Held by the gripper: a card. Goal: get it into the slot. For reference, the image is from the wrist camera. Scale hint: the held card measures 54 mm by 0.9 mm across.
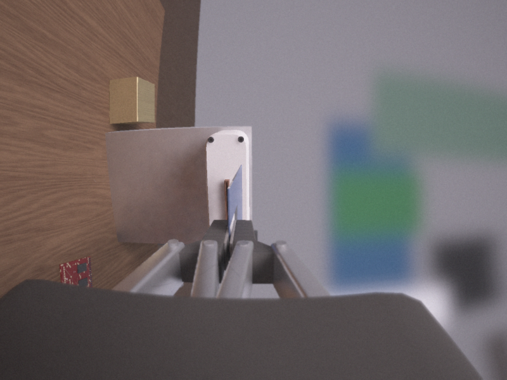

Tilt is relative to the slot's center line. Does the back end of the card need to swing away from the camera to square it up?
Yes
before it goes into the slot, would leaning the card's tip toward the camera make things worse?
no
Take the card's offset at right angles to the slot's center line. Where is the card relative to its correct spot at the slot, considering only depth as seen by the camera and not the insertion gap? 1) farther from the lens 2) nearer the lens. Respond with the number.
2
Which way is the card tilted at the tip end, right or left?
Right
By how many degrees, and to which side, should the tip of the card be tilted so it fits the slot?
2° to the left
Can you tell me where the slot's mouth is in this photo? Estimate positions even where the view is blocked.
[227, 213]
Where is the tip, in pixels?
[241, 200]
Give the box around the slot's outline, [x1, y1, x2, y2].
[226, 183, 229, 242]
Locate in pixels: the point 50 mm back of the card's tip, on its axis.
[236, 221]
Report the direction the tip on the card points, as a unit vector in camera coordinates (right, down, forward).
[0.03, -0.21, 0.98]
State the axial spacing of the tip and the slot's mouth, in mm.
18.2 mm
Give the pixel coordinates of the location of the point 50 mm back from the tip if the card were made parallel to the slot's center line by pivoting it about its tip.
[238, 224]
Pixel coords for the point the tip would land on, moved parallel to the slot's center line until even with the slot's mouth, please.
[242, 193]
